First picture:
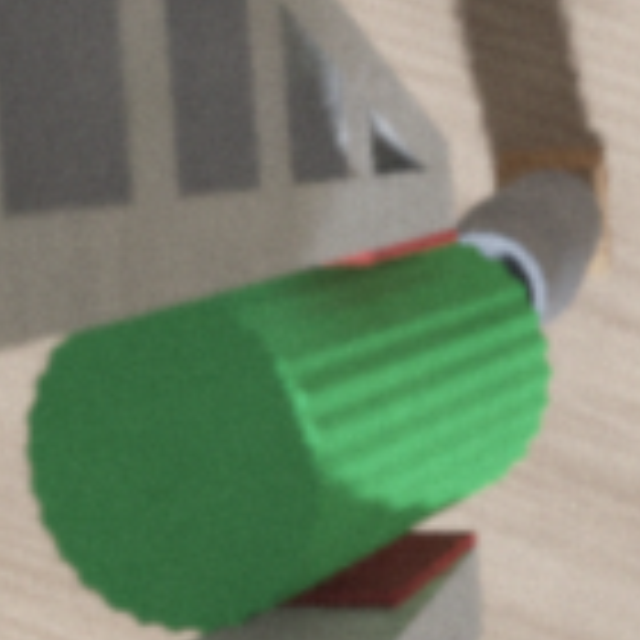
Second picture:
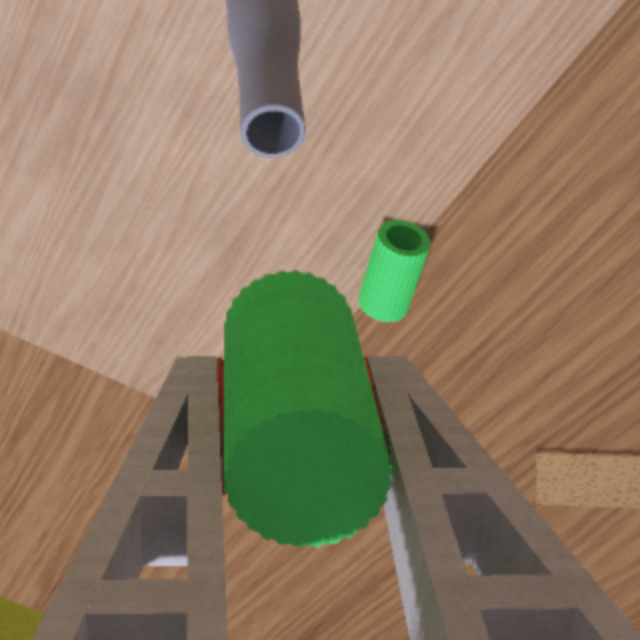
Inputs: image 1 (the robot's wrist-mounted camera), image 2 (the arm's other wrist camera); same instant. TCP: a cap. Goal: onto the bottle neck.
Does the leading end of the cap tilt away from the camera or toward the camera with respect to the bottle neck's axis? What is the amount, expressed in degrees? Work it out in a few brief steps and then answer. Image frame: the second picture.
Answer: Leading end at (289, 328)
30 mm back along its center line: (307, 477)
If it were straight, that would be at (306, 538)
The difference has a component of 48.9 px toward the camera
At about 5.4 px/mm, that's 48.9 / 5.4 = 9.1 mm
Its rear end leans asin(9.1 / 30) = 18° that way, so its leading end points away from the camera
Answer: Away, 18°
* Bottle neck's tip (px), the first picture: (481, 297)
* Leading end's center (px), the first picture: (424, 365)
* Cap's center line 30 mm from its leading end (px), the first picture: (172, 462)
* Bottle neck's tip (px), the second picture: (273, 132)
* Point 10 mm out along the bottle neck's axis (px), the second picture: (276, 169)
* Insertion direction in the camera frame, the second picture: [-0.01, -0.61, 0.79]
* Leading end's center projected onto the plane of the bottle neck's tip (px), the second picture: (272, 134)
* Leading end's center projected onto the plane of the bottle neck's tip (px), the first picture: (486, 297)
